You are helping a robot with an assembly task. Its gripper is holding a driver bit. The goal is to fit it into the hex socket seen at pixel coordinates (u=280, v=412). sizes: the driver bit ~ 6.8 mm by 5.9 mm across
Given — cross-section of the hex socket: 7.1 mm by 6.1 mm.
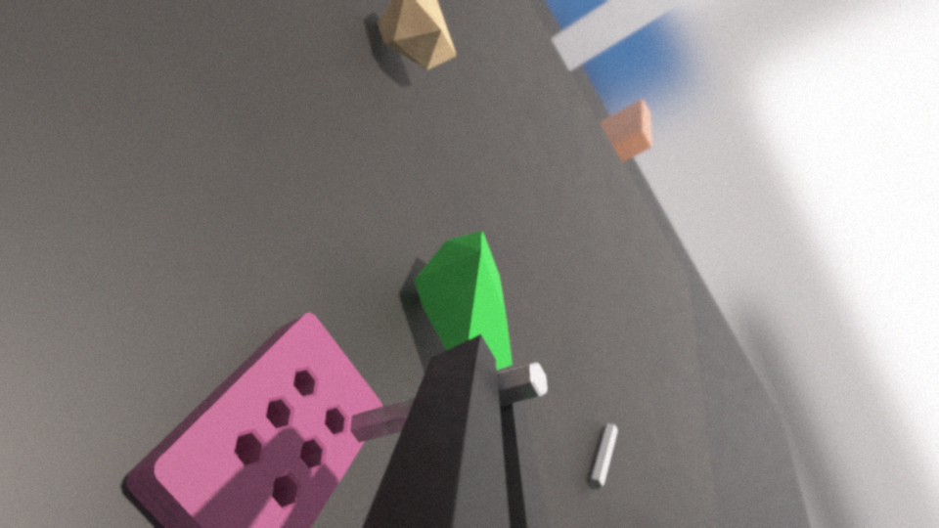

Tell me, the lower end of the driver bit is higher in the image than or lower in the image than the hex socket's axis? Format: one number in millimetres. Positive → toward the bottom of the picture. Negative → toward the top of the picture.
+9.2

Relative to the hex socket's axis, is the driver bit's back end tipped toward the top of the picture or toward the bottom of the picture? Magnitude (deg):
4 degrees down

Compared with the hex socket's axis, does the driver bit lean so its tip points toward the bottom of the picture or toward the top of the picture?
Up

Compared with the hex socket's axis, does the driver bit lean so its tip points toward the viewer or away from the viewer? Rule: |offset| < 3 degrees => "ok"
ok

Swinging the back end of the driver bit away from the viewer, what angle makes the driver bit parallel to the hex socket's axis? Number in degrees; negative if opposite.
-2

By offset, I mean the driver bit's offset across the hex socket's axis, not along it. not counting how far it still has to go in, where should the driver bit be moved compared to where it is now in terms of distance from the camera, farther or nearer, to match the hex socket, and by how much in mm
nearer, 4.2 mm

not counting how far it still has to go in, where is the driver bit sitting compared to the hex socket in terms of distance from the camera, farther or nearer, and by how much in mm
farther, 4.2 mm
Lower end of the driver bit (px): (358, 427)
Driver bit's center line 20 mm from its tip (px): (434, 407)
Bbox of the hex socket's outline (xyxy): [267, 398, 292, 427]
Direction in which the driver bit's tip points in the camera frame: [-0.84, 0.32, 0.43]
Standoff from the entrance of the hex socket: 16.6 mm
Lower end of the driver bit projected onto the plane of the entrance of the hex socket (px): (307, 446)
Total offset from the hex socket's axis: 10.1 mm
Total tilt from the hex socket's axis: 5 degrees
